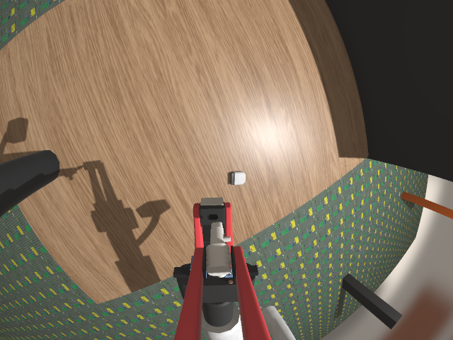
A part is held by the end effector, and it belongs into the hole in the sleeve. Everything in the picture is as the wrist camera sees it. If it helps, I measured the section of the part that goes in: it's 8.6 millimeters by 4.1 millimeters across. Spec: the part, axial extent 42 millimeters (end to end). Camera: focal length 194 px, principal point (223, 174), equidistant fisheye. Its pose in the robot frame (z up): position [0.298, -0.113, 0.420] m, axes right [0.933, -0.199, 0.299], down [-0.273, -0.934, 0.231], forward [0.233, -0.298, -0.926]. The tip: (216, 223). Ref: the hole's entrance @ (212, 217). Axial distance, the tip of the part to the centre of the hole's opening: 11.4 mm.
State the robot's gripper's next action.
Swing the part's back end 14 degrees toward the camera, pivoting on its tip. Twist it 7 degrees clockwise, as seen from its back end. Move the part 3.7 mm left. Then push it straight in.

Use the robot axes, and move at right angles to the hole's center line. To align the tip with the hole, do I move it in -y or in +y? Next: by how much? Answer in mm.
+y, 0.4 mm

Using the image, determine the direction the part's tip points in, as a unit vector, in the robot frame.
[0.29, 0.25, -0.92]

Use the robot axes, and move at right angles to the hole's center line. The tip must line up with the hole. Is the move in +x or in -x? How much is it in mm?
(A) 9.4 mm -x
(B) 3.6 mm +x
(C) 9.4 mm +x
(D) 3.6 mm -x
D

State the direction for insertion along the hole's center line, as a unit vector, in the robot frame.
[0.26, 0.00, -0.96]

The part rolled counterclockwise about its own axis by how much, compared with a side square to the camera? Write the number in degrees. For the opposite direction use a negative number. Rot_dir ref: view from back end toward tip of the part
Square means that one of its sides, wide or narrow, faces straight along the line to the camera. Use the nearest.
7

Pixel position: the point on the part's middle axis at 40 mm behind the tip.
(218, 268)

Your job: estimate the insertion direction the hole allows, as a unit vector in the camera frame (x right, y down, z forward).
[-0.04, -0.30, 0.95]

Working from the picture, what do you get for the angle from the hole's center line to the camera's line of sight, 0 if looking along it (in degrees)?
30 degrees

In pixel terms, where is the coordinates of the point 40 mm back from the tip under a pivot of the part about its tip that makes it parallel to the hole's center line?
(217, 258)
